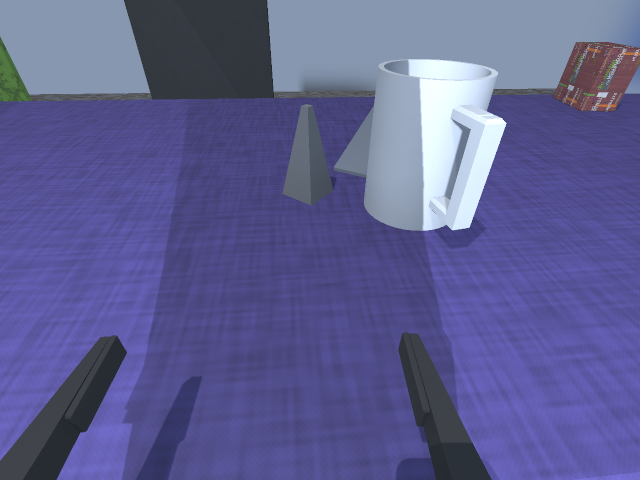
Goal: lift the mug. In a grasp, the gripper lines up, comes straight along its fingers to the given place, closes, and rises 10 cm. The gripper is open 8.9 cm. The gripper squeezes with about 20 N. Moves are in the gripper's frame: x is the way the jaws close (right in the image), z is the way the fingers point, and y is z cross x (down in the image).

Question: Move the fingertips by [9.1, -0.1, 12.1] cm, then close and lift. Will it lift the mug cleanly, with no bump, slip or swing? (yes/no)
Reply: yes
